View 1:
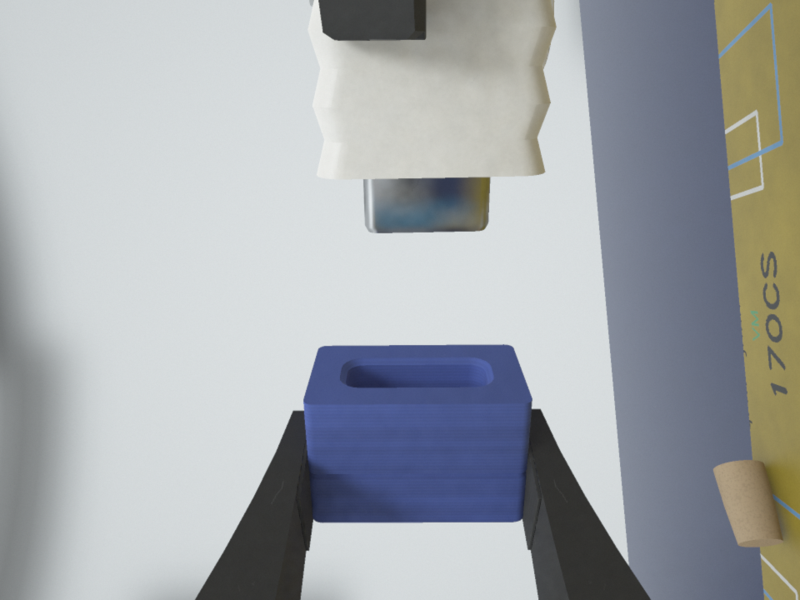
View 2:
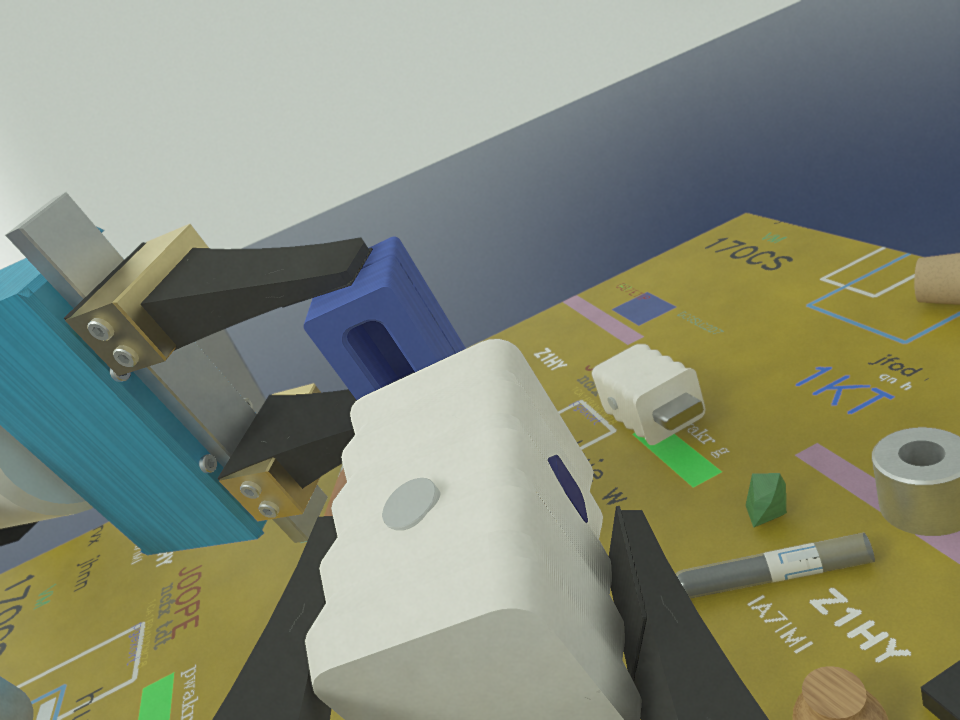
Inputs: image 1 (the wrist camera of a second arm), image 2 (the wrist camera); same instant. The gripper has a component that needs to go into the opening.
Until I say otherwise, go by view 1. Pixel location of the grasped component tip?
[426, 227]
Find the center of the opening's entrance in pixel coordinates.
[416, 371]
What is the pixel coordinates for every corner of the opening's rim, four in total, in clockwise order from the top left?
[348, 360], [483, 359], [490, 384], [344, 385]
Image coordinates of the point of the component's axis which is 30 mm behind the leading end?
[426, 52]
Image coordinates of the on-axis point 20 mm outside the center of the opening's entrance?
[416, 259]
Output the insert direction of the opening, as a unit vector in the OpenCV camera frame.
[0.01, 0.93, 0.37]
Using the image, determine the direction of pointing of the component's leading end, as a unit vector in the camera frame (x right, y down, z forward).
[0.01, 0.93, 0.37]
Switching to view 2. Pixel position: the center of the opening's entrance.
[388, 369]
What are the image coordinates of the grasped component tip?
[475, 403]
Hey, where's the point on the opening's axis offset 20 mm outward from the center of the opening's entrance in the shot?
[380, 431]
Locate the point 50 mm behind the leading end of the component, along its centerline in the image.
[480, 643]
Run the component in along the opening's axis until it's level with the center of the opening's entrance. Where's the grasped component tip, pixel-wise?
[473, 343]
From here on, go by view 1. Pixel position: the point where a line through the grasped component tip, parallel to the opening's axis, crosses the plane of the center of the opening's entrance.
[425, 325]
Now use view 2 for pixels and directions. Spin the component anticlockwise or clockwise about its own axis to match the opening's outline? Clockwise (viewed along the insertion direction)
Clockwise
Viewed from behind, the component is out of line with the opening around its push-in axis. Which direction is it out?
Counterclockwise
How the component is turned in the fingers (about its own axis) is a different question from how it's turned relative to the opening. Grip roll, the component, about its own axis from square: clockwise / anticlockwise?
Anticlockwise
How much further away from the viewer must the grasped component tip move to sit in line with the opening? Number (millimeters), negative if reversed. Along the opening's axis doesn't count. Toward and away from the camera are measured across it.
+7.9
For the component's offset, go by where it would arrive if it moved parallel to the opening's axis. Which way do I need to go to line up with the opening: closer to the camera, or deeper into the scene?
Deeper into the scene.
